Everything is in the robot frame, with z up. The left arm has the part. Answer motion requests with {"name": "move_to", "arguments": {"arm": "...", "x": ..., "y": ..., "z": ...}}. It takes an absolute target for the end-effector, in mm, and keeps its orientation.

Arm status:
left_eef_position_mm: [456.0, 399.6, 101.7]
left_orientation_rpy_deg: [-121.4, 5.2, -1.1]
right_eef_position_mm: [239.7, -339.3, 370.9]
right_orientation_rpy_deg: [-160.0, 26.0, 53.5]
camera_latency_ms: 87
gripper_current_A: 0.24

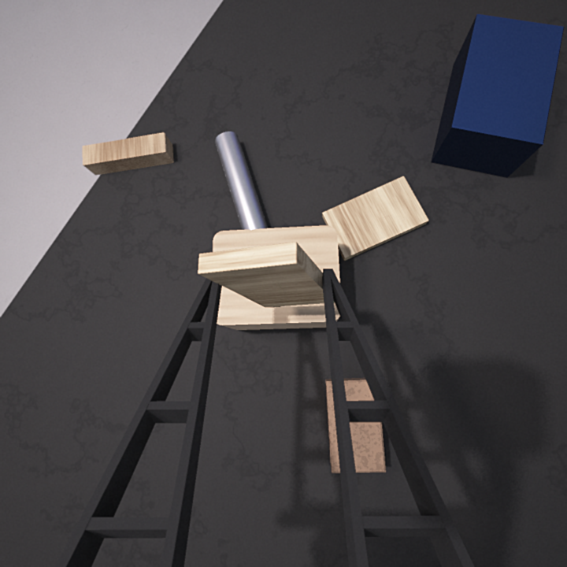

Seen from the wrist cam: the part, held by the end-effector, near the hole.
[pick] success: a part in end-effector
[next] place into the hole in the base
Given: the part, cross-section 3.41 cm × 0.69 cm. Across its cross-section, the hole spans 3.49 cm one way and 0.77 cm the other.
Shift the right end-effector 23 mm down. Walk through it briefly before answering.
Now at [239.7, -339.3, 370.9]
Move by [0.0, 0.0, -23.0]
x: 239.7 + 0.0 = 239.7
y: -339.3 + 0.0 = -339.3
z: 370.9 - 23.0 = 347.9
So: {"name": "move_to", "arguments": {"arm": "right", "x": 239.7, "y": -339.3, "z": 347.9}}
